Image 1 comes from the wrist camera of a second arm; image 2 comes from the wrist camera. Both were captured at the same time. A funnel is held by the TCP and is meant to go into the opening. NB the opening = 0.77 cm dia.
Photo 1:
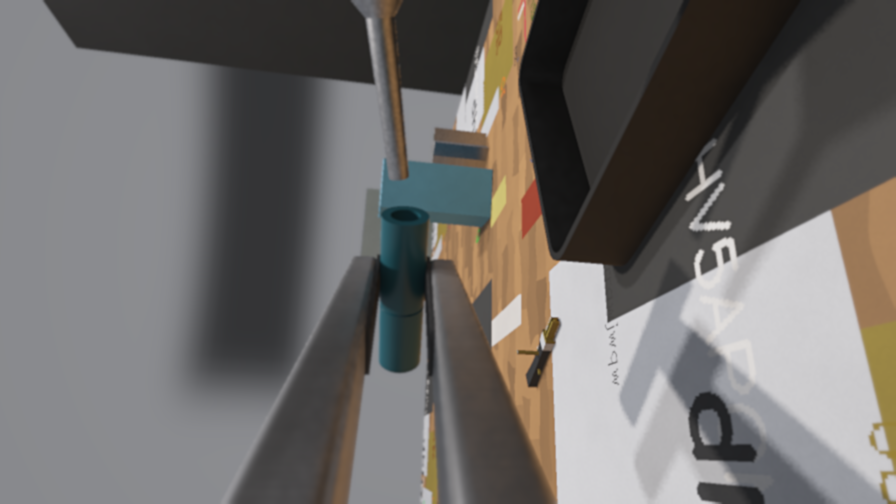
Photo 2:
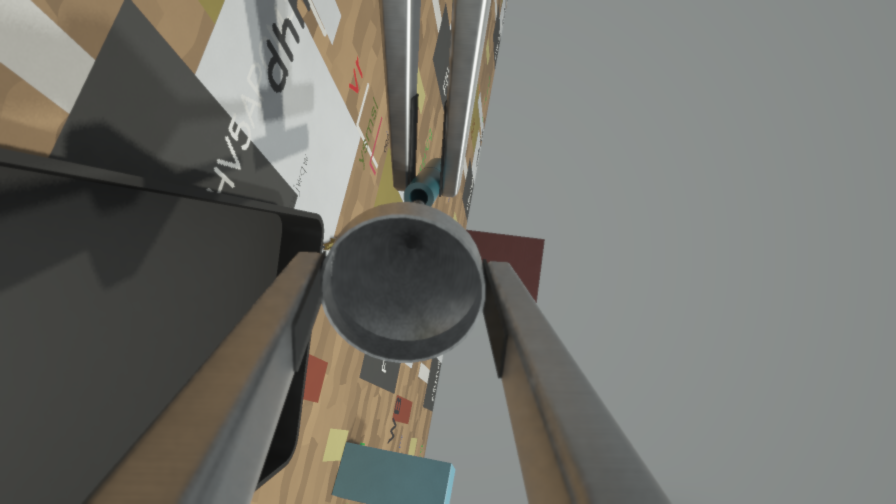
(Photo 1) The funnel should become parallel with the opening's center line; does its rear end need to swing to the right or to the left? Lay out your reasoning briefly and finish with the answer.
Leading end at (399, 177)
30 mm back along its center line: (384, 49)
If it were straight, that would be at (403, 49)
The difference has a component of 19.3 px to the left
At about 4.52 px/mm, that's 19.3 / 4.52 = 4.3 mm
Its rear end leans asin(4.3 / 30) = 8° that way, so its leading end points to the right
=> right
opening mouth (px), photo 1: (405, 215)
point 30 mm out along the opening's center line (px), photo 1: (410, 96)
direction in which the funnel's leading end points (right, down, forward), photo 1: [0.07, 0.88, 0.47]
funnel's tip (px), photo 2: (418, 206)
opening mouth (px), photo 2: (418, 197)
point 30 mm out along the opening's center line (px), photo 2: (401, 221)
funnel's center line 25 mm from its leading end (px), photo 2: (414, 229)
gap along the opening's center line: 10.2 mm
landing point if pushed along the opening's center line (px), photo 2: (423, 199)
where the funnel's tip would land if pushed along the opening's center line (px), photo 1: (397, 214)
